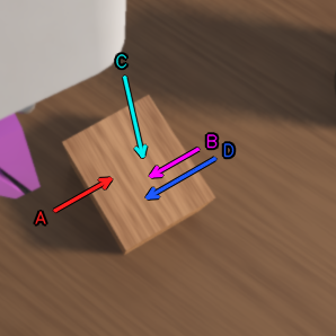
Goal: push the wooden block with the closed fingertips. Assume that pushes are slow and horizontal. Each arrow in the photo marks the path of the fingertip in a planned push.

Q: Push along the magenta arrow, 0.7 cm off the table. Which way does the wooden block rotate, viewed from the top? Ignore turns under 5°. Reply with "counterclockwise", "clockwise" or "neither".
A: neither
